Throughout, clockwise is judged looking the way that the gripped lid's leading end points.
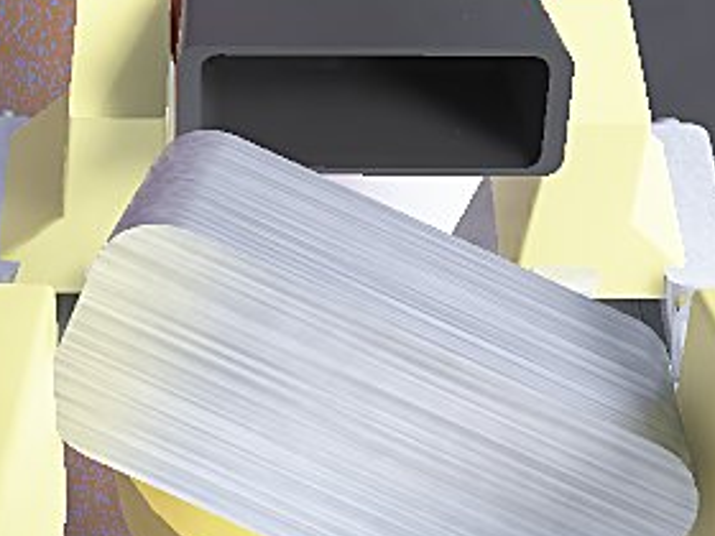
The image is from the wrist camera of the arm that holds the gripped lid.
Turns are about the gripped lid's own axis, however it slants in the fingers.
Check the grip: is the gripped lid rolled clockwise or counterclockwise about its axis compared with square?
clockwise
